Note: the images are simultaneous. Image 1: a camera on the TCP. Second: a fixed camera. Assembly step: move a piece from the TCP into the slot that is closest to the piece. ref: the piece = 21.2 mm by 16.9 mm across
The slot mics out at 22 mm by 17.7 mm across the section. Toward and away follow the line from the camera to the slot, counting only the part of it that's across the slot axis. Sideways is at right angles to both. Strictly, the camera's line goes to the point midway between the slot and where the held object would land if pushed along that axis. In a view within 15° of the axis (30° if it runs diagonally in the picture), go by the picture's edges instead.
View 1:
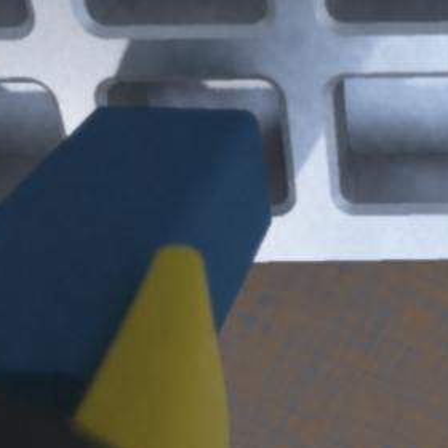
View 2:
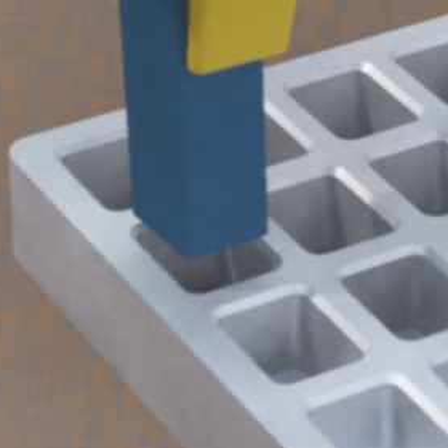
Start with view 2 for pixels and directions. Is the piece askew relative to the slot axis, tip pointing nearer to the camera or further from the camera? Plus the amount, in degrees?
nearer, 4.8°

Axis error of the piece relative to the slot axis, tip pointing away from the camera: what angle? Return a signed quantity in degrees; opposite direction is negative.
-4.8

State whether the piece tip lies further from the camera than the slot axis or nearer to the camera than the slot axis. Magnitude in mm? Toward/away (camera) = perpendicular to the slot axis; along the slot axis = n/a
further, 0.5 mm

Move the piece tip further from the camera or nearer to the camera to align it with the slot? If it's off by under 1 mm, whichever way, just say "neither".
neither

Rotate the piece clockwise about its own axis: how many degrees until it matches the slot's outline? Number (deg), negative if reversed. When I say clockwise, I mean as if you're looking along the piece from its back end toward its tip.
0.0

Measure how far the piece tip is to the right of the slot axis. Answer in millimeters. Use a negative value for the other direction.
-1.1

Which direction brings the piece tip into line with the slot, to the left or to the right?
right

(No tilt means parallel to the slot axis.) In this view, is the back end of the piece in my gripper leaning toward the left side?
Yes

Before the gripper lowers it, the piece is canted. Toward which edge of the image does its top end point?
Left
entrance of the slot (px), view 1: (198, 150)
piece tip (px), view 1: (184, 170)
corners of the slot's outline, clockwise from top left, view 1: (99, 85), (274, 83), (289, 209), (129, 211)
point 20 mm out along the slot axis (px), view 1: (164, 223)
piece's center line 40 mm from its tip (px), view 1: (51, 360)
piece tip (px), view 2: (199, 222)
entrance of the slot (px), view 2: (205, 246)
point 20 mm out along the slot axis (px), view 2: (207, 150)
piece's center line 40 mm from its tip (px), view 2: (189, 12)
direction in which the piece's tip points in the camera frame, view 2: [0.04, 0.81, 0.58]
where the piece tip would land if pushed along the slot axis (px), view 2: (199, 245)
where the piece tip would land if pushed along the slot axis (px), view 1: (192, 154)
